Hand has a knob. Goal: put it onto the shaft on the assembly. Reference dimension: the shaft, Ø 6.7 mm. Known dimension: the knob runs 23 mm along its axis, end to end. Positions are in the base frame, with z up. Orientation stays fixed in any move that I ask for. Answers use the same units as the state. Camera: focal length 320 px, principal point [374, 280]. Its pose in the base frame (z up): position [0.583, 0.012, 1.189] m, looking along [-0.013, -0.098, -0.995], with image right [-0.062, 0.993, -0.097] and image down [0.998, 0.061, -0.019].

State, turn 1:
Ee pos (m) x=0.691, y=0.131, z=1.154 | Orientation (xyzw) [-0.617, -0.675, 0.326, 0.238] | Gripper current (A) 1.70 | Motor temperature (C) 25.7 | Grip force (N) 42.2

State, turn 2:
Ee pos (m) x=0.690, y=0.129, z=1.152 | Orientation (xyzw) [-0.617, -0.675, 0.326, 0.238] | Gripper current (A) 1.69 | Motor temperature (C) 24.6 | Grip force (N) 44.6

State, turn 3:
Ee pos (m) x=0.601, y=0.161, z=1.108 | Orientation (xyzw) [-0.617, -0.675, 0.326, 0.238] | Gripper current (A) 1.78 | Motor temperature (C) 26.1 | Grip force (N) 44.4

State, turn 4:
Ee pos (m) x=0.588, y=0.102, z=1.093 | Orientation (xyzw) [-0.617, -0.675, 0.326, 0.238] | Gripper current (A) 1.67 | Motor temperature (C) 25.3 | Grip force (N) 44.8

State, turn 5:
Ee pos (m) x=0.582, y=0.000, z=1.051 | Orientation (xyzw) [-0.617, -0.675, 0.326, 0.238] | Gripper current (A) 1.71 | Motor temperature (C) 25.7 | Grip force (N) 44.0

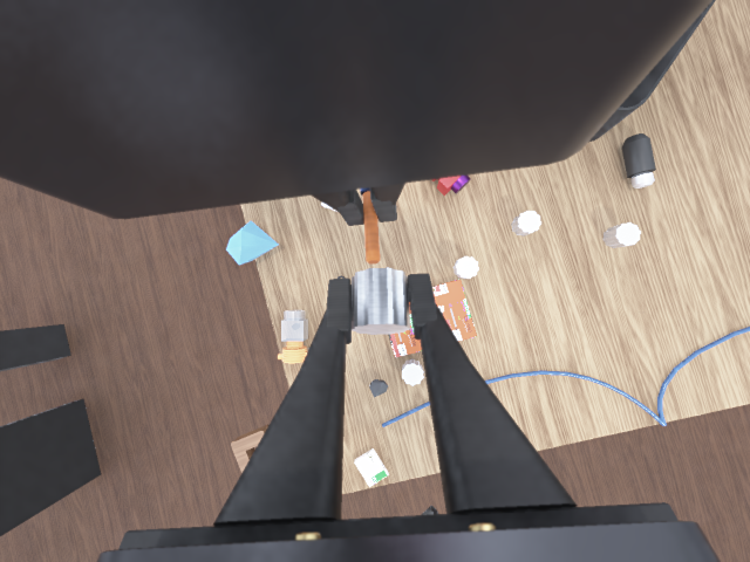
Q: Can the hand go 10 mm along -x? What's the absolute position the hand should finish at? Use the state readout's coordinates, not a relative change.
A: x=0.572, y=0.000, z=1.051
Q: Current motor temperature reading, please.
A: 25.7 C
